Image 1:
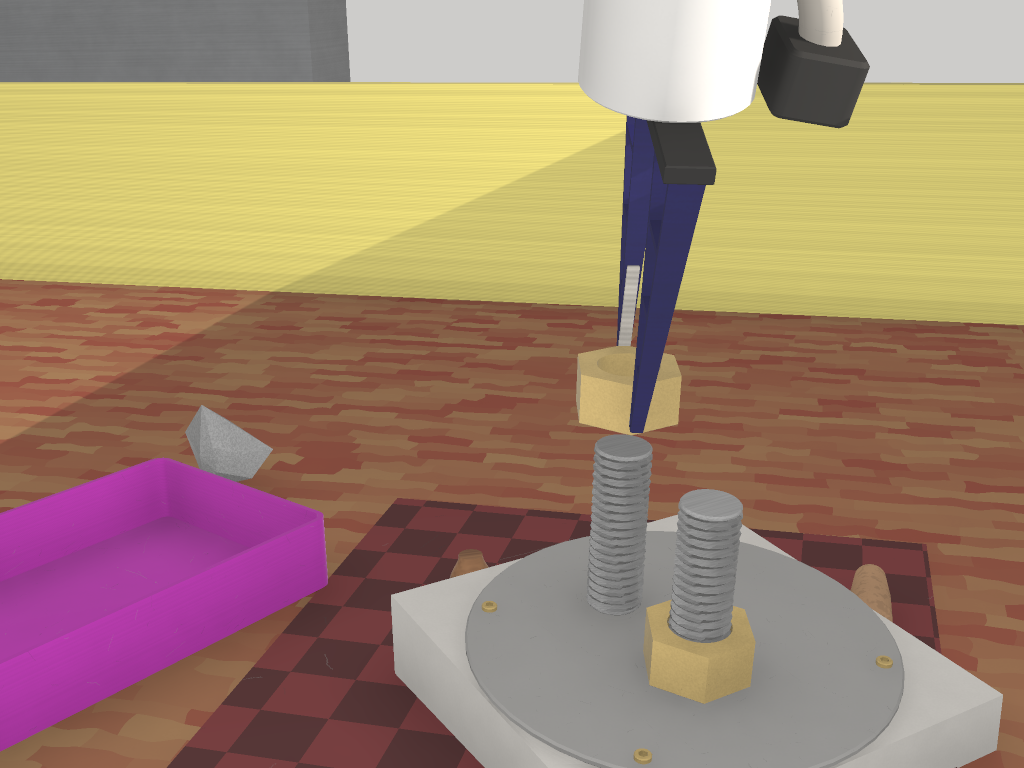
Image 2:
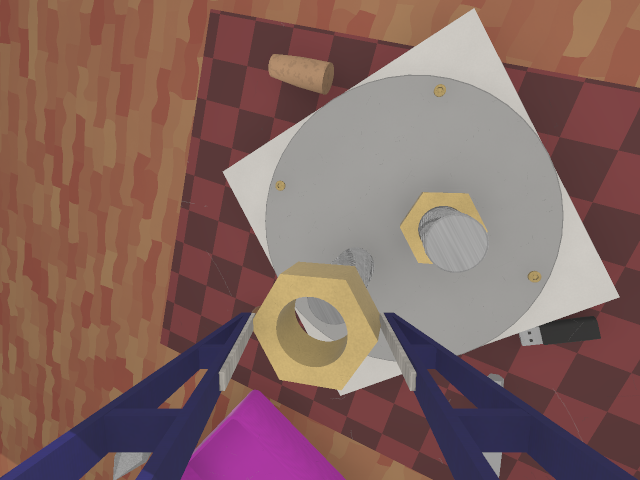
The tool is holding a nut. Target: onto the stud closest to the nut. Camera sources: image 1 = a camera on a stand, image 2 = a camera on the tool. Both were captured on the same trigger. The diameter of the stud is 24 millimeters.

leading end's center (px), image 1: (625, 412)
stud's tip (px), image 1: (623, 445)
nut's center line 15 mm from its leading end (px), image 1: (627, 377)
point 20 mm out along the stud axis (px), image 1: (626, 399)
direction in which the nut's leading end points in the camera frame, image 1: [-0.02, 0.93, 0.38]
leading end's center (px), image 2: (324, 311)
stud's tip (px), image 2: (332, 299)
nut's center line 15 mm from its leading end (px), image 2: (315, 326)
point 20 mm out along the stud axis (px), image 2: (321, 316)
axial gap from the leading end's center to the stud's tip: 15 mm
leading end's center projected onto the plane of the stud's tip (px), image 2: (332, 300)
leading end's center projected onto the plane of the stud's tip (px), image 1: (623, 445)
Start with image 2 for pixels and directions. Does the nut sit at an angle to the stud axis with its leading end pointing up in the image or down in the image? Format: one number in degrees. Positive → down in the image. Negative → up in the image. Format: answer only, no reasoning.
0
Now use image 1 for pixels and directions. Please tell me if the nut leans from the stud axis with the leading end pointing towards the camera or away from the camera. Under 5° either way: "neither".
neither
